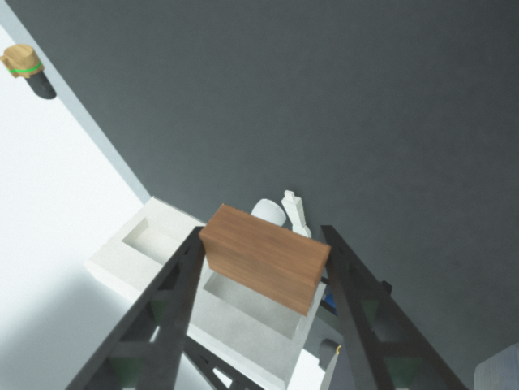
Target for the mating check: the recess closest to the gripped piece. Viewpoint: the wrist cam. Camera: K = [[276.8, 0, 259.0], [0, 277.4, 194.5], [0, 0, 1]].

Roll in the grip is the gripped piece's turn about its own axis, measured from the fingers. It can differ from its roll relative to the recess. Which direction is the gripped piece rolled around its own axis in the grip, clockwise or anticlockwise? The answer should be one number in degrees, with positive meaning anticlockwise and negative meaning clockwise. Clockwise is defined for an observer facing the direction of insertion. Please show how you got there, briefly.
Across its leading end, its midline runs from (221, 255) to (311, 297)
Square in the fingers, that would run from (213, 275) to (314, 275)
So it's rolled about 27° clockwise
=> -27

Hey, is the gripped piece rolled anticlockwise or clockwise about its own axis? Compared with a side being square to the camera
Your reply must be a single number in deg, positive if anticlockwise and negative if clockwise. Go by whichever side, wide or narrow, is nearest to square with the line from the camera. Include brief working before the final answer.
Across its leading end, its midline runs from (221, 255) to (311, 297)
Square to the camera, that would run from (213, 275) to (314, 275)
So it's rolled about 27° clockwise
=> -27

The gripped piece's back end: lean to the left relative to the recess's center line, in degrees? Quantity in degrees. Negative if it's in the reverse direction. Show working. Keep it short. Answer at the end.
Leading end at (263, 275)
20 mm back along its center line: (263, 242)
If it were straight, that would be at (270, 246)
The difference has a component of 7.7 px to the left
At about 3.49 px/mm, that's 7.7 / 3.49 = 2.2 mm
Its back end leans asin(2.2 / 20) = 6° that way, so its leading end points to the right
=> 6

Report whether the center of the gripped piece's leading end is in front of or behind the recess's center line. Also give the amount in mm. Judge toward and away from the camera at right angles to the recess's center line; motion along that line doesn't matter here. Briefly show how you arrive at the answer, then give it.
Leading end at (263, 275), recess at (254, 296)
Gap along the axis ≈ 11.5 mm
Pushed straight in, it lands at (260, 288)
Its miss has a component of 9.1 px away from the viewer
Scale that way ≈ 2.68 px/mm
Offset = 9.1 / 2.68 = 3.4 mm
=> 3.4 mm behind

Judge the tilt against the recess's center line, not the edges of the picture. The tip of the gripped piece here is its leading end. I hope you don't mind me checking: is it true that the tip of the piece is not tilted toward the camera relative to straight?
No

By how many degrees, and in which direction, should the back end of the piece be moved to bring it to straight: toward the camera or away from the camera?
2°, toward the camera

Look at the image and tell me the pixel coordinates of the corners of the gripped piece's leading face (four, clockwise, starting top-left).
(230, 243), (317, 282), (304, 314), (212, 268)

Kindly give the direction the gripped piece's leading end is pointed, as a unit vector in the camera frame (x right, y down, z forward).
[0.01, 0.68, 0.73]

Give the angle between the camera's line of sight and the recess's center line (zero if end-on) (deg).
20

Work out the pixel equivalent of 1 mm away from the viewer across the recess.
2.7
